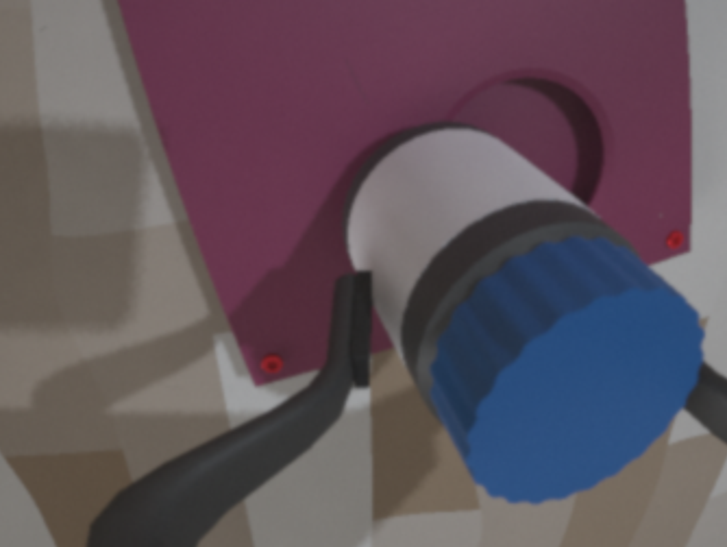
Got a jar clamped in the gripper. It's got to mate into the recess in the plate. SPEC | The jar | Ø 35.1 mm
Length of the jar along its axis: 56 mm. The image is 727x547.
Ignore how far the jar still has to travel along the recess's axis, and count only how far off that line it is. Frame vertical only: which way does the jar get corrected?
Toward the top

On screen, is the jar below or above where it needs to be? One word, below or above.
below

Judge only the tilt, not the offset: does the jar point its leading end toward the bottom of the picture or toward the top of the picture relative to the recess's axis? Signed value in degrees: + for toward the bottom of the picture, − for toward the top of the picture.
-3

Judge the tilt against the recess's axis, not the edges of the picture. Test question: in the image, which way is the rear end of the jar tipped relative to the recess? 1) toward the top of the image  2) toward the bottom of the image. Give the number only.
2

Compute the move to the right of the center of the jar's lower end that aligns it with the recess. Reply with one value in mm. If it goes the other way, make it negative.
19.2

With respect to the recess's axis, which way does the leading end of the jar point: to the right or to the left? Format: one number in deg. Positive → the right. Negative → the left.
-5
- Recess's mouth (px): [525, 171]
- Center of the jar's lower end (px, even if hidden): [432, 208]
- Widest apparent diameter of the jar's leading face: 166 px
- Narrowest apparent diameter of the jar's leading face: 140 px
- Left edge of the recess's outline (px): [435, 177]
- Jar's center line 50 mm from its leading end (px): [570, 376]
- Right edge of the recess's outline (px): [606, 166]
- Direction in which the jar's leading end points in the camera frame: [-0.30, -0.47, 0.83]
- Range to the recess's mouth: 12.4 cm
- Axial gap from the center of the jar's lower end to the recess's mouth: 1.7 mm
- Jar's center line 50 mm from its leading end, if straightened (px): [542, 366]
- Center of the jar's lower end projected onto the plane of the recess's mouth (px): [429, 205]
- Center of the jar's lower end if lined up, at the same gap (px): [529, 174]
